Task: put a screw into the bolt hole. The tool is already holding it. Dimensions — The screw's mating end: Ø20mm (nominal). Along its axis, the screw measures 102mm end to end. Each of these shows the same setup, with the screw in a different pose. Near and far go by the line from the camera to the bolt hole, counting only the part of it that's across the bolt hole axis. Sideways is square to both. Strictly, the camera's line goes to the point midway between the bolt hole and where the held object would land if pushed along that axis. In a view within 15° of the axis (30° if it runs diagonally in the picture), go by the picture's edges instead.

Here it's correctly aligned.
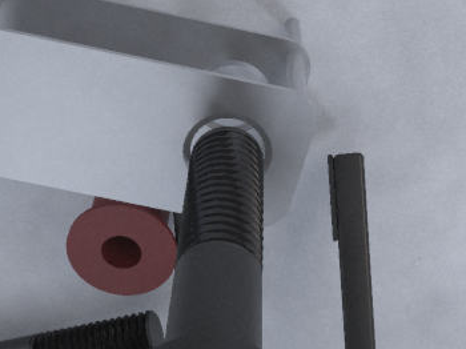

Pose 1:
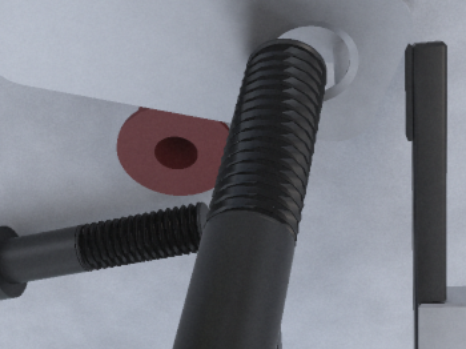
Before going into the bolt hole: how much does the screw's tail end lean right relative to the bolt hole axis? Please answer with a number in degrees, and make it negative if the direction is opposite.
-9
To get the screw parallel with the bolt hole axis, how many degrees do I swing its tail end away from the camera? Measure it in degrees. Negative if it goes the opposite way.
-5
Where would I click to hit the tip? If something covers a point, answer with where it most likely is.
(287, 68)
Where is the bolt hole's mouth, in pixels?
(307, 64)
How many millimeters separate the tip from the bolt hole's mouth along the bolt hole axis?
2 mm

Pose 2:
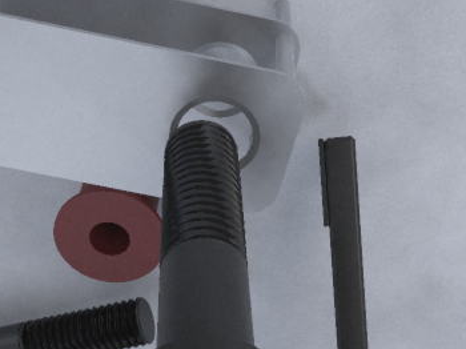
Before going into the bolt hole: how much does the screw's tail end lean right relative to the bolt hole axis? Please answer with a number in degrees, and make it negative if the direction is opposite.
4
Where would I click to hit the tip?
(201, 151)
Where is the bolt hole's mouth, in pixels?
(214, 137)
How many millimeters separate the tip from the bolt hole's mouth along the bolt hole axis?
1 mm

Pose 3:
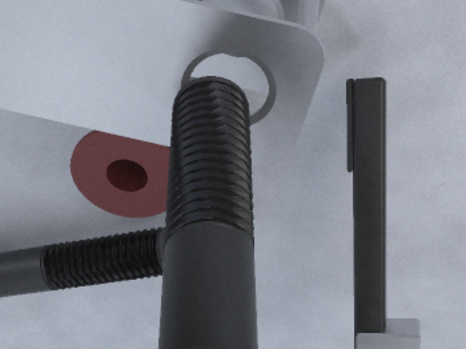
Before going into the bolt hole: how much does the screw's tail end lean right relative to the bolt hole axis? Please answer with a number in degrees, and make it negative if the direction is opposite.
6
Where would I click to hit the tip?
(210, 106)
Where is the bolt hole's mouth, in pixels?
(228, 90)
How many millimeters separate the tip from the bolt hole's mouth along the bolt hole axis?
1 mm

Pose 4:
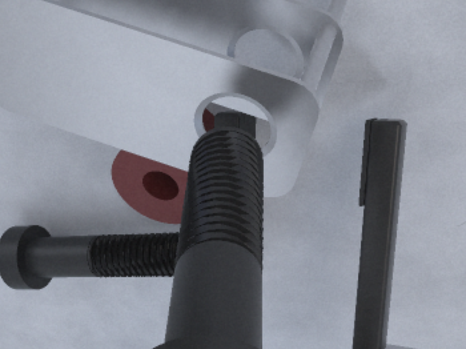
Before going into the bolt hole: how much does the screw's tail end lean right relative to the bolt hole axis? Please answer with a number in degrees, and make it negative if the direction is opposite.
9
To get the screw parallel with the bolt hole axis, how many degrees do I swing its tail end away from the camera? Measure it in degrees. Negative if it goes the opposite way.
15
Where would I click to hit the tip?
(226, 157)
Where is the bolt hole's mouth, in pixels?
(235, 128)
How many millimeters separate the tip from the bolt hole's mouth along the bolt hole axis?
14 mm

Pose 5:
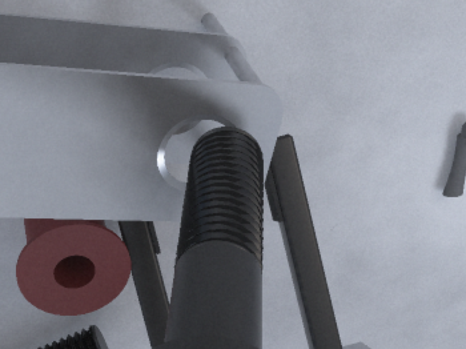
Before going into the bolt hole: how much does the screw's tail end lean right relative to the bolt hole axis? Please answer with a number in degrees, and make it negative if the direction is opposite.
-16
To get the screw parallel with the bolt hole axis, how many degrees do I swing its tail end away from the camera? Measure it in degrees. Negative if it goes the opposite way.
8
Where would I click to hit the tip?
(226, 157)
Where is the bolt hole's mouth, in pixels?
(200, 154)
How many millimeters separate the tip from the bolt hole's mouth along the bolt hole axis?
5 mm

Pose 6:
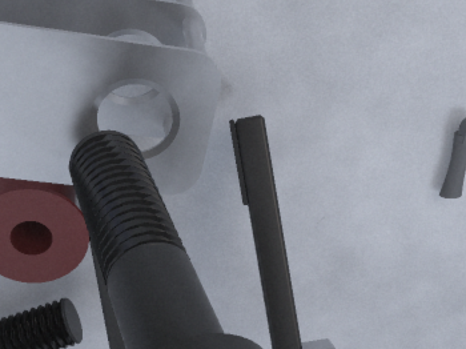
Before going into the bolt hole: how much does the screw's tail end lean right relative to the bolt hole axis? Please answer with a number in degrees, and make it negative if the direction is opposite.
10
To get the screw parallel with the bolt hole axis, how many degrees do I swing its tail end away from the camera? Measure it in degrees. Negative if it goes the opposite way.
0
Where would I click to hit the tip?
(104, 161)
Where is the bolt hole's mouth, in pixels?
(135, 120)
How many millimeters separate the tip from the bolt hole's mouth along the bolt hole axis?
7 mm

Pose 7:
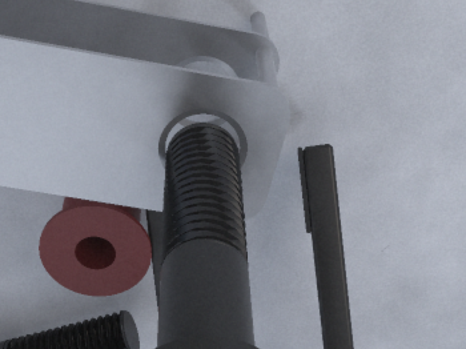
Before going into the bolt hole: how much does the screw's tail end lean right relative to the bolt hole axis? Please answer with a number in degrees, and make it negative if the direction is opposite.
0
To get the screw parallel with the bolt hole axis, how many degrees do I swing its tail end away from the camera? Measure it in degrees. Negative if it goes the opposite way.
-1
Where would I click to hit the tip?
(202, 153)
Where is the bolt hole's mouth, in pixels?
(202, 149)
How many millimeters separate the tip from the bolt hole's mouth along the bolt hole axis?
2 mm
